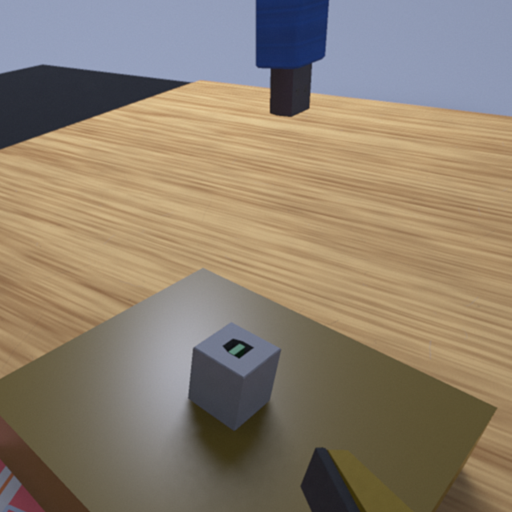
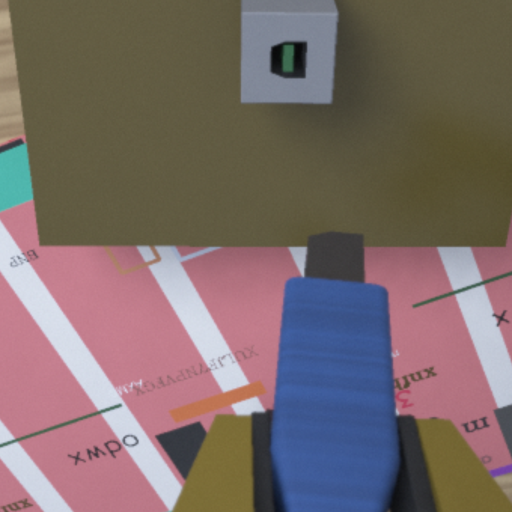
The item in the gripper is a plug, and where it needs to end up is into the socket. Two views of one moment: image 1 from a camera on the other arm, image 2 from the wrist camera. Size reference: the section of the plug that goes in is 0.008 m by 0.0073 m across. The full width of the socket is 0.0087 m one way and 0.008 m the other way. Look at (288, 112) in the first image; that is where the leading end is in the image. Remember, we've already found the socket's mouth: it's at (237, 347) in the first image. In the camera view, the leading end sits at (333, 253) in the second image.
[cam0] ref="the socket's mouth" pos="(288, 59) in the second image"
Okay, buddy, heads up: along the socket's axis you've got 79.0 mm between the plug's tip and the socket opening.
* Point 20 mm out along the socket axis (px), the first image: (244, 299)
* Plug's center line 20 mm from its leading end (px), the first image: (291, 27)
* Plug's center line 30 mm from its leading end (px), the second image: (330, 436)
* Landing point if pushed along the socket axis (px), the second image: (297, 46)
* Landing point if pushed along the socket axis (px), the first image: (247, 345)
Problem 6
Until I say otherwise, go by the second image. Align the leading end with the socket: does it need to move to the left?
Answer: Yes
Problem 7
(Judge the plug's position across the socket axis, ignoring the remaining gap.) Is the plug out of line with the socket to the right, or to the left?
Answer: right
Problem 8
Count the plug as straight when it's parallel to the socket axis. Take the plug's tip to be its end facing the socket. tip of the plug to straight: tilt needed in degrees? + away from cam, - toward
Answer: +4°
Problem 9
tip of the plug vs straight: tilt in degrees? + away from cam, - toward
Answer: -4°
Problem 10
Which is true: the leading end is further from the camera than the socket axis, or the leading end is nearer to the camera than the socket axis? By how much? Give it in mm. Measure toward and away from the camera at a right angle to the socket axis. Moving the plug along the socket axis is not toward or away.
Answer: Nearer, 3 mm
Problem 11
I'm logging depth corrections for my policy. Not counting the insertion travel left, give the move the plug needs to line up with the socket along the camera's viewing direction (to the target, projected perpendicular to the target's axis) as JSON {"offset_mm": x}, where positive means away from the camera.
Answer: {"offset_mm": 3}
